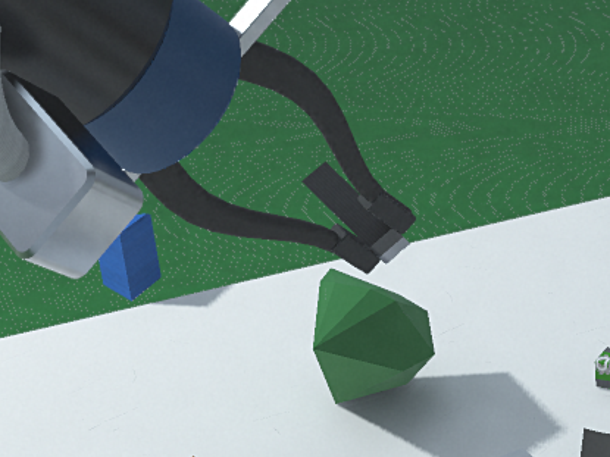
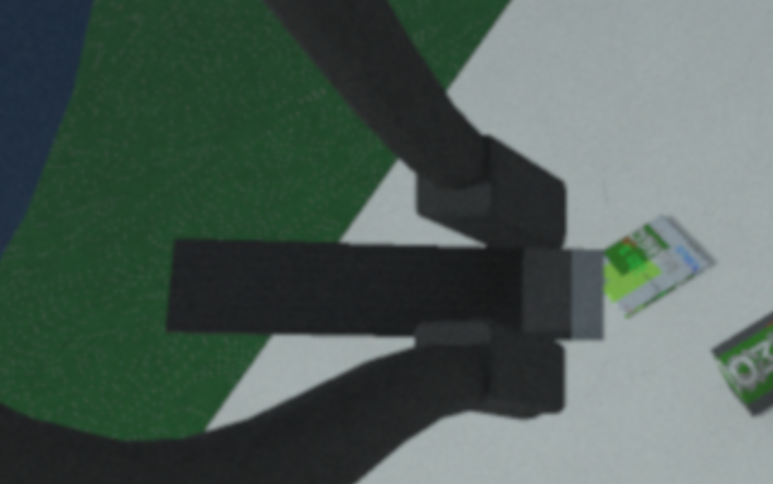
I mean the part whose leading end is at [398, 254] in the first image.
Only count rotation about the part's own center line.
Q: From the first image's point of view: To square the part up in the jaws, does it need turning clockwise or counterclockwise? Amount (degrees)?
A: 18 degrees counterclockwise
